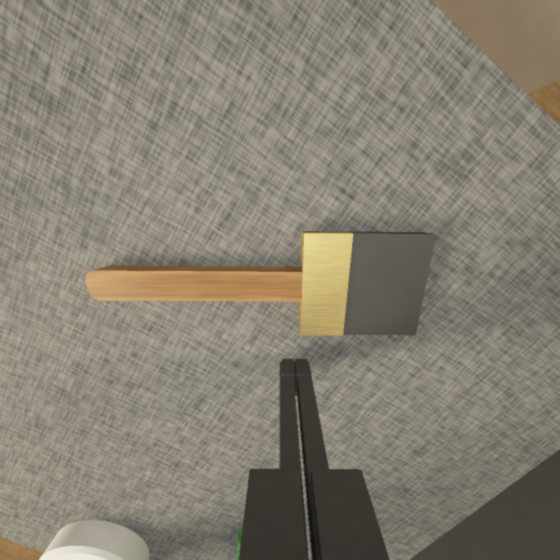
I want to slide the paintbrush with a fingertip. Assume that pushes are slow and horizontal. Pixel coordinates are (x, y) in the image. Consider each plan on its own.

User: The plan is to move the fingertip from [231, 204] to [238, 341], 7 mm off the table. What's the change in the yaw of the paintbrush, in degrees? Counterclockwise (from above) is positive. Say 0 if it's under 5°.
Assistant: 35

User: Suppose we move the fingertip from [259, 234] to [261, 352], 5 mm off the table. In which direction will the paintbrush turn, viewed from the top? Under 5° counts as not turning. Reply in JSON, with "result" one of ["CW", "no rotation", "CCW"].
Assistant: {"result": "CCW"}

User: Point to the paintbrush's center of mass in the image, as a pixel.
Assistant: [300, 284]
